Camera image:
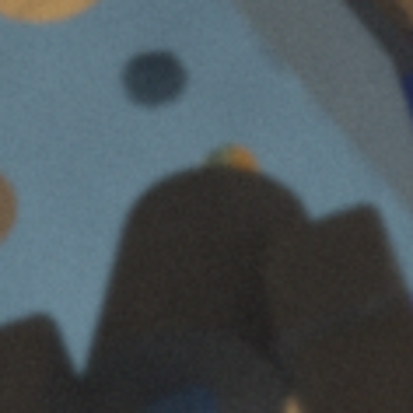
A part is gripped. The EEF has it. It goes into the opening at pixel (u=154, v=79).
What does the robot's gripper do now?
Tilt the part's back end 14 degrees to the right, pivoting on its tip. Move the part 5.3 mm to the left and 1.7 mm toward the viewer. Then slide it straight in.
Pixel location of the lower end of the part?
(233, 161)
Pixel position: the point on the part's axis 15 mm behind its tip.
(207, 282)
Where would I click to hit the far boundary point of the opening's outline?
(159, 106)
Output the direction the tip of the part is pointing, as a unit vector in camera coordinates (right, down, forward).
[0.10, -0.48, 0.87]
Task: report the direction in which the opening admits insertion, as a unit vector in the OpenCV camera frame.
[-0.15, -0.48, 0.86]
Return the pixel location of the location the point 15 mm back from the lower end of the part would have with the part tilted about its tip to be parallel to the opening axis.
(257, 282)
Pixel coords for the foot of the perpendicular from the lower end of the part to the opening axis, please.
(165, 156)
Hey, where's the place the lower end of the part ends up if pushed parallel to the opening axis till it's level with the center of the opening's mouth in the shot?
(218, 84)
